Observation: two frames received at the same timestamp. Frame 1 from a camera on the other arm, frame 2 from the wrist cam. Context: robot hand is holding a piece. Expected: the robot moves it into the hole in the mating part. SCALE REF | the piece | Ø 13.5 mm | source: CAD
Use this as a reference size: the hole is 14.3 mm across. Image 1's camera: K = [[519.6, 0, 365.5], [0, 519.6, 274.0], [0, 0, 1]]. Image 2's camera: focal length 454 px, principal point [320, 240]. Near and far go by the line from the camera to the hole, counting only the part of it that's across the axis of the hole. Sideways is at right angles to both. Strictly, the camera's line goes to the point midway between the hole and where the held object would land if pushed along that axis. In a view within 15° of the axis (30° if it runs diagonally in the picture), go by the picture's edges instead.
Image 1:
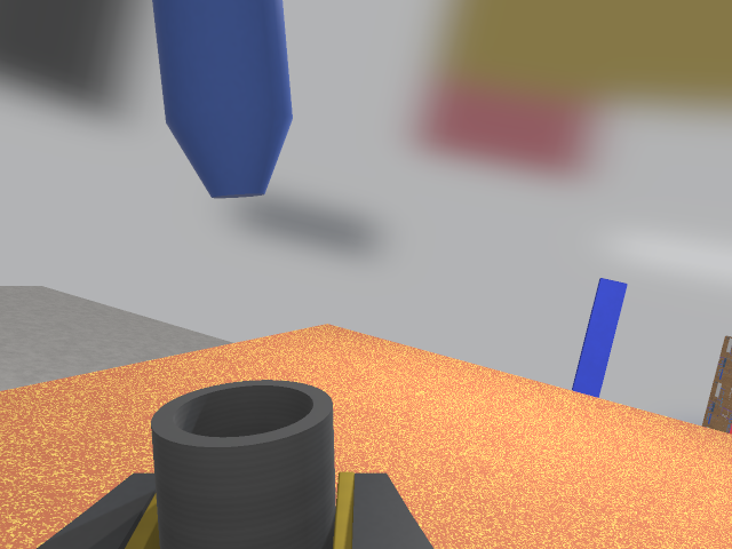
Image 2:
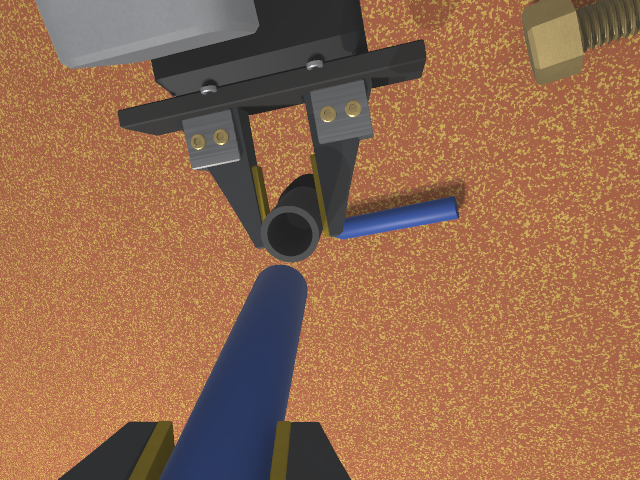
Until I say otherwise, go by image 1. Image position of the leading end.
[238, 196]
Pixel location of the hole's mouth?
[245, 408]
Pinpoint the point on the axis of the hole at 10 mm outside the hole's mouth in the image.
[240, 314]
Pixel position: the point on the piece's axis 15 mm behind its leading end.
[224, 56]
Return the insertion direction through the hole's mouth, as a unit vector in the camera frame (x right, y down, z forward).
[0.02, 0.99, 0.12]
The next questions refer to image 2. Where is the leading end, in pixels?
[284, 277]
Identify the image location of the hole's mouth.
[289, 234]
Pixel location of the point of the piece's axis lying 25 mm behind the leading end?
[270, 320]
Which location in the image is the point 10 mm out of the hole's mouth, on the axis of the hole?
[284, 244]
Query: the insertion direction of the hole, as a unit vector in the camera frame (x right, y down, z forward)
[0.10, -0.29, 0.95]
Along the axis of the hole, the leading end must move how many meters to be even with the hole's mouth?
0.0222 m
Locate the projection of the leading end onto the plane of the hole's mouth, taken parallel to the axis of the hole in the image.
[297, 251]
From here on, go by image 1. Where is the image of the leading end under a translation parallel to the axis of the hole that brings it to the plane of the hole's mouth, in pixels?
[247, 389]
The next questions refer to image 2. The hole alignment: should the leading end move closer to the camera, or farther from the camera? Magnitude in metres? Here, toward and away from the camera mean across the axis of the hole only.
0.0039 m closer
